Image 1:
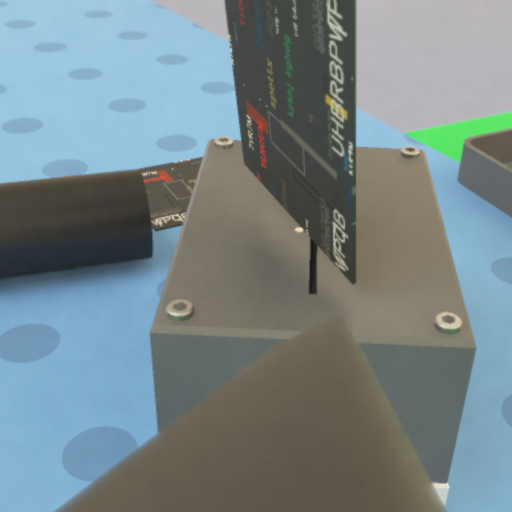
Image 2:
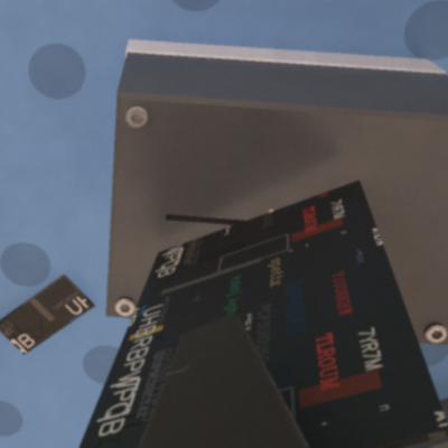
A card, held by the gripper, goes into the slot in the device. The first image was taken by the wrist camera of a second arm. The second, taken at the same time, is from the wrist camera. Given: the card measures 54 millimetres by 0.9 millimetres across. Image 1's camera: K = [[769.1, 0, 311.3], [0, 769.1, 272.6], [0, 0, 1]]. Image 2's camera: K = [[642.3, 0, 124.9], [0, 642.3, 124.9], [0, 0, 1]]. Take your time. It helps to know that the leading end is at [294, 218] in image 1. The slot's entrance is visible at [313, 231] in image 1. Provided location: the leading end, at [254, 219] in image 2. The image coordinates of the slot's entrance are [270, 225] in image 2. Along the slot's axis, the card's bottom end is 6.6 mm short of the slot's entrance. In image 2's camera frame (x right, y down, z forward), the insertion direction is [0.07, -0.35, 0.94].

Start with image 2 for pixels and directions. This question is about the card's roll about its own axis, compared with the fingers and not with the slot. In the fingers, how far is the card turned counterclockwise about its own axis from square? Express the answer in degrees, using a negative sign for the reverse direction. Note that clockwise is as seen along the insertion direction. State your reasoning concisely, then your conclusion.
Across its leading end, its midline runs from [163, 251] to [354, 183]
Square in the fingers, that would run from [163, 250] to [355, 184]
So it's rolled about 1° counterclockwise
=> +1
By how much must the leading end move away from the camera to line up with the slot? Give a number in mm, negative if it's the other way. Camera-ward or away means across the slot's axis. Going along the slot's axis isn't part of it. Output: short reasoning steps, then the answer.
Image 2: leading end at [254, 219], slot at [270, 225]
Image 1: leading end at [294, 218], slot at [313, 231]
Let g be the gap along the axis, d the offset away from image 2's camera, and s the offset to the right in image 2
s ≈ -3.4 mm
In image 2 it looks -2.4 mm out along the axis: 0.5 g + 0.86 d + 0.02 s = -2.4
In image 1 it looks 2.8 mm out along the axis: 0.86 g + 0.19 d + 0.47 s = 2.8
Solving: g = 6.6 mm, d = -6.5 mm
=> +6.5
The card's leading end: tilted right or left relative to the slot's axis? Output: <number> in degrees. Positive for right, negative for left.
+7
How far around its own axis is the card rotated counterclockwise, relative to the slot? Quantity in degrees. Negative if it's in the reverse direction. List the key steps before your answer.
Across its leading end, its midline runs from [163, 251] to [354, 183]
Matched to the slot, that would run from [154, 204] to [360, 235]
So it's rolled about 30° counterclockwise
=> +30
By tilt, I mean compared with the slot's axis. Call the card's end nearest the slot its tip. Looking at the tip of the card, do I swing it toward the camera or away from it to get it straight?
Toward
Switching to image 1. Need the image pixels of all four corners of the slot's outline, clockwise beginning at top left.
[311, 182], [317, 183], [316, 292], [308, 292]
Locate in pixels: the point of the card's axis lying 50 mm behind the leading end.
[281, 19]
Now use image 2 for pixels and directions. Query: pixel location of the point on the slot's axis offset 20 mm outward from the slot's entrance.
[282, 267]
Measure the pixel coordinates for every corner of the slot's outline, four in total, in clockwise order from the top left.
[168, 214], [373, 230], [372, 236], [168, 220]
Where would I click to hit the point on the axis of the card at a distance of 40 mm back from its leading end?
[247, 299]
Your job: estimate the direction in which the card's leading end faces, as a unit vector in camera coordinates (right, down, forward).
[0.22, -0.25, 0.94]
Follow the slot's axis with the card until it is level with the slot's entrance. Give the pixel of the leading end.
[251, 207]
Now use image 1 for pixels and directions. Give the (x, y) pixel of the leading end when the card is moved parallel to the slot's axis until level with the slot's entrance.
[293, 241]
